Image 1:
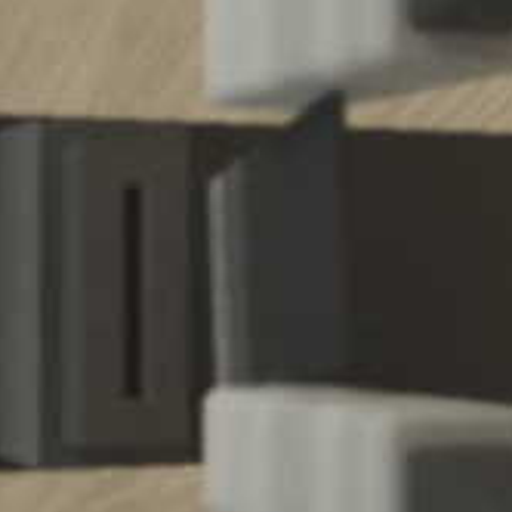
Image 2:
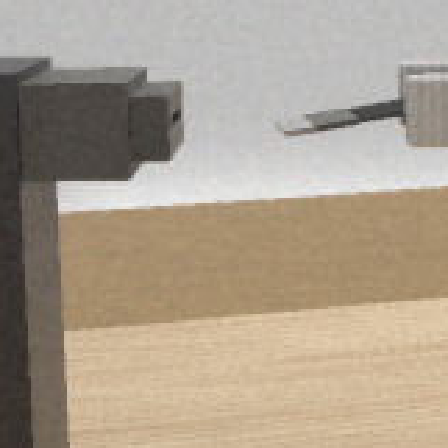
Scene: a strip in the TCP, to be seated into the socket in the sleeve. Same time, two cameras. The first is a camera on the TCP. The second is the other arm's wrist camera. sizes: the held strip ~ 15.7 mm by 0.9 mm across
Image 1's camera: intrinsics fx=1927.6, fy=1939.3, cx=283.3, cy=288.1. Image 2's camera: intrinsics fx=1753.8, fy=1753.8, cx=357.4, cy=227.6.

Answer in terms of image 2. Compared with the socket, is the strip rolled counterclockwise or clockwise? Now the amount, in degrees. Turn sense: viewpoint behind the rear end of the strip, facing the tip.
0°
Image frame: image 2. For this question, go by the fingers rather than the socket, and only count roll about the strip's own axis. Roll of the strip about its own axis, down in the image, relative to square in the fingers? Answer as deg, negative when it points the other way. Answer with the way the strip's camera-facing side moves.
+1
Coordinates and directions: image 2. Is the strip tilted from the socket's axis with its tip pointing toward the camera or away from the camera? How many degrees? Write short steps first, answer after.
If it were straight, the strip would be seen about 89° from end-on
It's seen about 95° from end-on
Its rear end leans 95 - 89 = 6° away from the camera, so its tip points toward the camera
So: toward, 6°
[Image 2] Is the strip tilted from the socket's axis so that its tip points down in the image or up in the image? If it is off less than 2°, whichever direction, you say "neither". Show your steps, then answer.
Tip at (280, 128)
10 mm back along its center line: (351, 115)
If it were straight, that would be at (353, 127)
The difference has a component of 11.5 px up in the image
At about 7.3 px/mm, that's 11.5 / 7.3 = 1.6 mm
Its rear end leans asin(1.6 / 10) = 9° that way, so its tip points down in the image
So: down
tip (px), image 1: (219, 292)
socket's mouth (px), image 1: (135, 293)
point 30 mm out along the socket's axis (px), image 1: (286, 295)
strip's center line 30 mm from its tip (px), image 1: (334, 228)
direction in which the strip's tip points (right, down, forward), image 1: [-0.25, 0.12, 0.96]
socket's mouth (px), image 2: (175, 119)
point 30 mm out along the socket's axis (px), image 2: (395, 115)
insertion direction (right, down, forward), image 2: [-1.00, 0.02, -0.02]
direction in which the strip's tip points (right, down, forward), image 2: [-0.98, 0.18, -0.11]
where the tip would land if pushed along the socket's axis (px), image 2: (176, 130)
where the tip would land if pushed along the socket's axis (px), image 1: (153, 292)
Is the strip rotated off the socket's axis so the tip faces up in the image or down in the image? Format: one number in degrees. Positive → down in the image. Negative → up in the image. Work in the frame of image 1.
+7
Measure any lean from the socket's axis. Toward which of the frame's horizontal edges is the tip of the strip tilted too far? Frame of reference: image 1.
Toward the bottom edge
